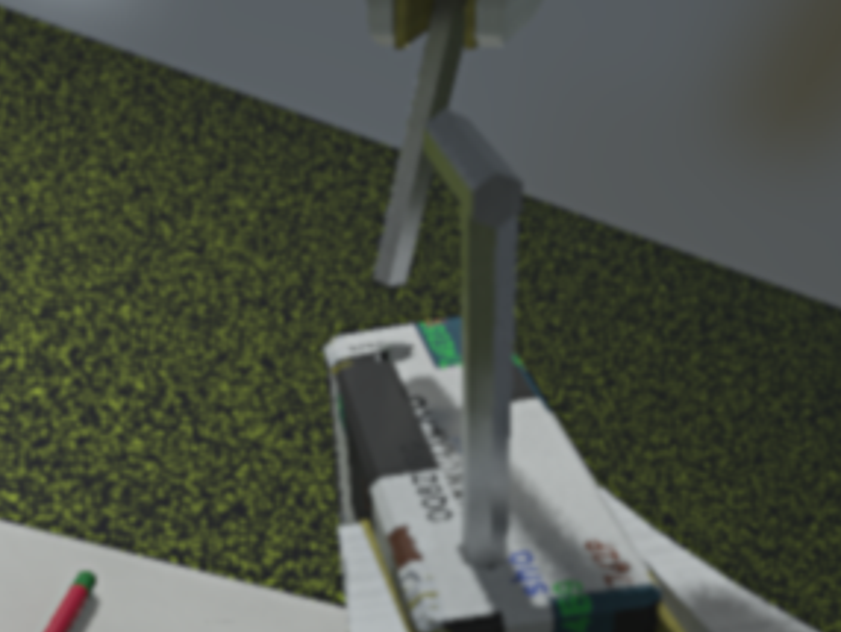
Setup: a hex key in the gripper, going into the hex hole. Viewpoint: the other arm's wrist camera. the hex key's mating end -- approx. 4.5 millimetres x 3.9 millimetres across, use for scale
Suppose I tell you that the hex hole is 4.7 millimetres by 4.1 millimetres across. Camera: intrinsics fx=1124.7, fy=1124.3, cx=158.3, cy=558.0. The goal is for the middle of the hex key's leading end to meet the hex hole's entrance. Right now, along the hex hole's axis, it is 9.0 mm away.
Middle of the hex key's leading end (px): (389, 276)
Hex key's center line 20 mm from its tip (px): (424, 130)
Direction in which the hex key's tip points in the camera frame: [-0.03, 0.62, 0.78]
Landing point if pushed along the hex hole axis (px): (392, 340)
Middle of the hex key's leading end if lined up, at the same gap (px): (393, 286)
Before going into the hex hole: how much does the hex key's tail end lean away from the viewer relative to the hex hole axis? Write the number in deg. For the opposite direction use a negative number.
-13
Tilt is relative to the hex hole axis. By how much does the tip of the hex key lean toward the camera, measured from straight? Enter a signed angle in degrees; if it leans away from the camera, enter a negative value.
-13°
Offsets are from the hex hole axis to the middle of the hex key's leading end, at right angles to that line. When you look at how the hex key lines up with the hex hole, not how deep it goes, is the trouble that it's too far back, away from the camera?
Yes
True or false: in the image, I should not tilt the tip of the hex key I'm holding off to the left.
True
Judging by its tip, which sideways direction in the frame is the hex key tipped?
Left
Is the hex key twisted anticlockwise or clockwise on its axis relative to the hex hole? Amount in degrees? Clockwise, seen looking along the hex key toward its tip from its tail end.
Hard to tell from this view: probably between 45° clockwise and 7° clockwise. I'd look again from closer, or from another side.
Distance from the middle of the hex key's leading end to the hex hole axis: 3.1 mm
